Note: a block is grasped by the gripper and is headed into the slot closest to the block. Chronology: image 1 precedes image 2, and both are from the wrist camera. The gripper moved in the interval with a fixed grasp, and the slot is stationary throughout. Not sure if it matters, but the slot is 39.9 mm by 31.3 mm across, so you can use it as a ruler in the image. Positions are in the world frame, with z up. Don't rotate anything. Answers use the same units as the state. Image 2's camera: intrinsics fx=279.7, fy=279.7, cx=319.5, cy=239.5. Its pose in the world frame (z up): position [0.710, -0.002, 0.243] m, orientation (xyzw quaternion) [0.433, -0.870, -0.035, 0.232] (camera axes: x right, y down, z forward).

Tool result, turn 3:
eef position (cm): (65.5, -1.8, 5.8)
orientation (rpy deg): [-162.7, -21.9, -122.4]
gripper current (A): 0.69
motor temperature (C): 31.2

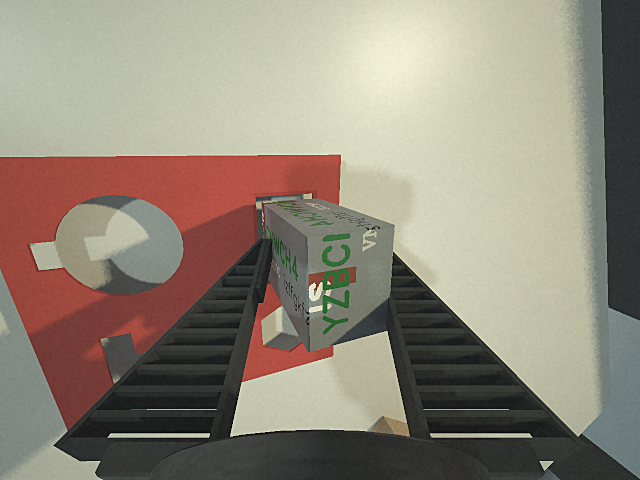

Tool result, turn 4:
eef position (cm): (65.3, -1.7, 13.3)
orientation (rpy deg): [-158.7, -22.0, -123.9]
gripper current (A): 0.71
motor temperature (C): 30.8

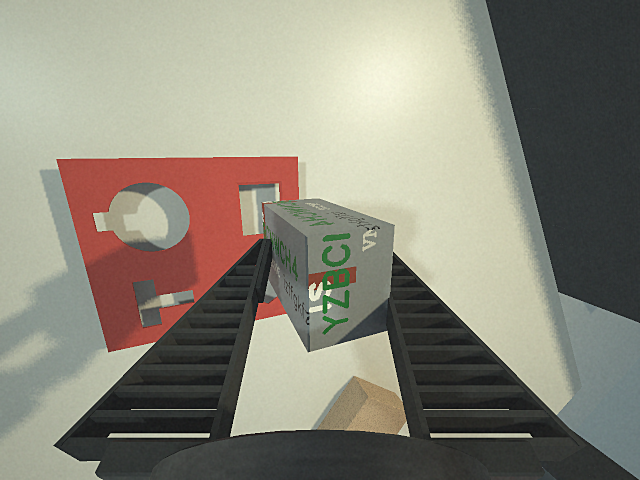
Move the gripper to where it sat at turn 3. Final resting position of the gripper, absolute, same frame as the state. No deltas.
(65.5, -1.8, 5.8)
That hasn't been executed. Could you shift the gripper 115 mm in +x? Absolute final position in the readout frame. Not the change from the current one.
(76.8, -1.7, 13.3)
